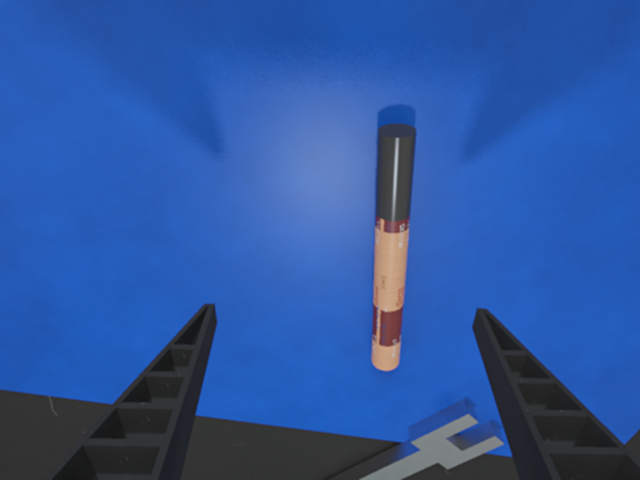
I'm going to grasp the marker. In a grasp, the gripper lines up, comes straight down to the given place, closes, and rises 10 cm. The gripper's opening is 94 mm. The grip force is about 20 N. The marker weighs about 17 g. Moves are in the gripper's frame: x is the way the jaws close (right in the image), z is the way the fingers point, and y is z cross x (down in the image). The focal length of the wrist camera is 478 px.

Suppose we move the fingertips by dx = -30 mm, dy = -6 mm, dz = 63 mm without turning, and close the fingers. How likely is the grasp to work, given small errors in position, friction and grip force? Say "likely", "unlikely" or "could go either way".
unlikely

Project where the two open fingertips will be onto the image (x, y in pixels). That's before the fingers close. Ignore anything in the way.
(175, 209) and (377, 212)

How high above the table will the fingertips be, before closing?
9 mm

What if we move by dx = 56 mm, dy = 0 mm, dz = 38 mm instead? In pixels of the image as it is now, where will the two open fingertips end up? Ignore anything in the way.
(363, 254) and (581, 258)

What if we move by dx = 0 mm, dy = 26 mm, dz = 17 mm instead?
(230, 330) and (451, 334)

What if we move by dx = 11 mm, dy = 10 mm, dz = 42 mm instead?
(261, 265) and (471, 269)

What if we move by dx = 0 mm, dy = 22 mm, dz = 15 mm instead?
(228, 326) and (454, 330)

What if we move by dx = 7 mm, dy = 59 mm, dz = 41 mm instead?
(258, 345) and (444, 348)

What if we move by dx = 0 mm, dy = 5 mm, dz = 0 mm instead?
(217, 322) and (471, 327)

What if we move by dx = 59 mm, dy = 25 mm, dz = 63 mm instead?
(361, 265) and (548, 269)
